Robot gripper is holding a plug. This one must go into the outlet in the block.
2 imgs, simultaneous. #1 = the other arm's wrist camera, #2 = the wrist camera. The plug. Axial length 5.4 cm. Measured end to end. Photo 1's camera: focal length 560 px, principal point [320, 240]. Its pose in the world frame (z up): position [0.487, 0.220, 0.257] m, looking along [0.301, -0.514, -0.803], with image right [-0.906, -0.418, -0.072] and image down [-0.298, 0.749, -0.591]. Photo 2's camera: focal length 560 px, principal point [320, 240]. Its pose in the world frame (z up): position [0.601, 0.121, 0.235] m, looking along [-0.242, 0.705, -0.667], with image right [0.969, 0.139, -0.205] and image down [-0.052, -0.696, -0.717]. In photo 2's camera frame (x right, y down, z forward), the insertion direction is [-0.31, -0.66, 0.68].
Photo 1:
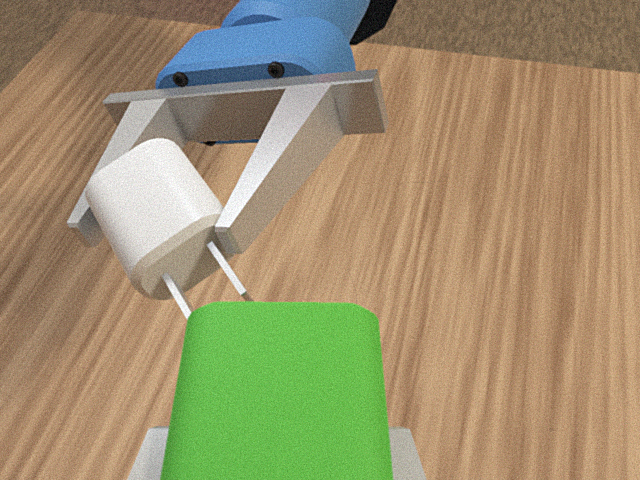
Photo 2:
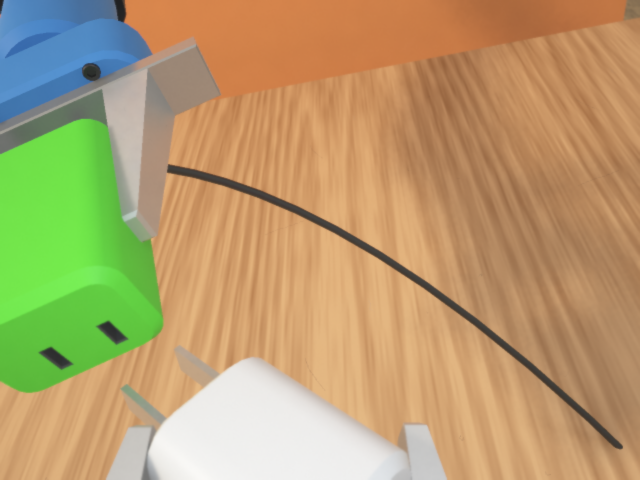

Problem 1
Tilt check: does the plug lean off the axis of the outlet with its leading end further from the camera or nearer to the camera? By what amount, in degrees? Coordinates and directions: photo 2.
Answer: Further, 17°
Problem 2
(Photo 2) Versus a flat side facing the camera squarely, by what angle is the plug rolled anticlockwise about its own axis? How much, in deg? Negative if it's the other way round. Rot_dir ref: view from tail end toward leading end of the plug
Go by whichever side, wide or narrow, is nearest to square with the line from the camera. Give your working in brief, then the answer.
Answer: Across its leading end, its midline runs from [123, 398] to [182, 354]
Square to the camera, that would run from [129, 405] to [177, 347]
So it's rolled about 20° clockwise
Final answer: -20
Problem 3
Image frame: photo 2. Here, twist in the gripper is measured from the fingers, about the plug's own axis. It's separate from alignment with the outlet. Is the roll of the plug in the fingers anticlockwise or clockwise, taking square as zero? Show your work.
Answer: Across its leading end, its midline runs from [123, 398] to [182, 354]
Square in the fingers, that would run from [122, 394] to [182, 358]
So it's rolled about 9° anticlockwise
Final answer: Anticlockwise
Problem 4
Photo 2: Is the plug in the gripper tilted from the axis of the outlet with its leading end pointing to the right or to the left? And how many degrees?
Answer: Left, 28°
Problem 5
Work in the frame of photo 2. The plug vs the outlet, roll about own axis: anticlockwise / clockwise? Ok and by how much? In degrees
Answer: Clockwise, 17°
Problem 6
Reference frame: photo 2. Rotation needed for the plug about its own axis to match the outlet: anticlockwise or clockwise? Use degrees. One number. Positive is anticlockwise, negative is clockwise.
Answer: +17
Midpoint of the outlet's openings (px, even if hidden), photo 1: [273, 342]
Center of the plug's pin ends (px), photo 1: [225, 316]
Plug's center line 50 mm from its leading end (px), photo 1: [141, 184]
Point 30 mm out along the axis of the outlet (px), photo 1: [278, 233]
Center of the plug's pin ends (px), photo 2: [153, 375]
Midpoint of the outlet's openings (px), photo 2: [84, 345]
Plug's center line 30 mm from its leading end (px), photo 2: [255, 457]
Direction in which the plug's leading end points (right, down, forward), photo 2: [-0.75, -0.32, 0.58]
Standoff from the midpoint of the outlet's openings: 10.1 mm
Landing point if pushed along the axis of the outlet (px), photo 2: [148, 336]
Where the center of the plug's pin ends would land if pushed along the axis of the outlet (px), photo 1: [220, 356]
